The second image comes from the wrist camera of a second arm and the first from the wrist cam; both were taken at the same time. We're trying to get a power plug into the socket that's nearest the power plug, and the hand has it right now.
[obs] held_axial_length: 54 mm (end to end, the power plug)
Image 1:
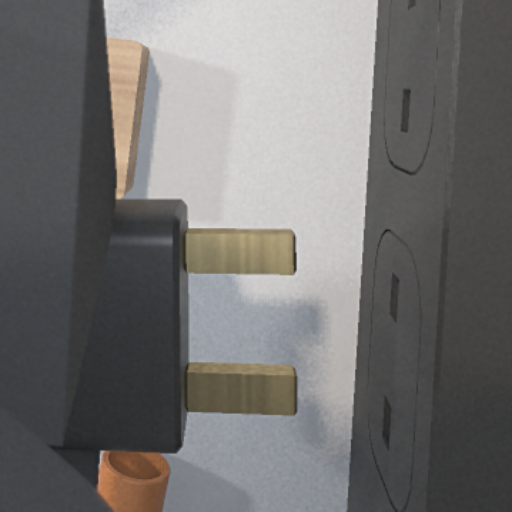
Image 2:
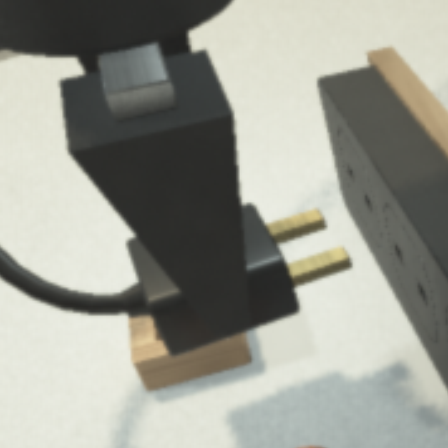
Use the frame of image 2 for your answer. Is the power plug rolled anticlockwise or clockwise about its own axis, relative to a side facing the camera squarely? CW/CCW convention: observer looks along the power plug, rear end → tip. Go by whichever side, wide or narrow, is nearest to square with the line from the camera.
Clockwise
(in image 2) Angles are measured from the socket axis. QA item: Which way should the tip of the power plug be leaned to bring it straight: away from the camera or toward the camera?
The tip should be leaned 3° toward the camera.
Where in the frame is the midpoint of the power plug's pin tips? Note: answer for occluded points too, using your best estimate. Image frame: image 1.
[296, 320]
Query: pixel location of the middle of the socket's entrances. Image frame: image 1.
[390, 359]
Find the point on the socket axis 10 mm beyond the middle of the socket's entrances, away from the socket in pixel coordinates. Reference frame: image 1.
[332, 353]
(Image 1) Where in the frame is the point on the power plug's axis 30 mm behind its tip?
[109, 316]
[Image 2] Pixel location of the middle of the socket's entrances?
[410, 273]
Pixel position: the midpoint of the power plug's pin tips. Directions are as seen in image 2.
[335, 236]
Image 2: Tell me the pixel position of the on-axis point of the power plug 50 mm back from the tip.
[162, 293]
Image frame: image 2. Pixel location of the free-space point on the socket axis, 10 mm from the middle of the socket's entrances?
[378, 282]
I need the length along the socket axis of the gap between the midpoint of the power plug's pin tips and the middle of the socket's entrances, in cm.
1.82 cm
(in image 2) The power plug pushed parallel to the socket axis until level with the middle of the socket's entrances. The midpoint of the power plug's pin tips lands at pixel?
[394, 220]
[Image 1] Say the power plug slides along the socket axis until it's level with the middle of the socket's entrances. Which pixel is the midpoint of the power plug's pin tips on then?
[413, 332]
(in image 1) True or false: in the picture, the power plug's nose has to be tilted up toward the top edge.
False
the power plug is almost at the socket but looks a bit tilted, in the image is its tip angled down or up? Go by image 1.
its tip is angled up.
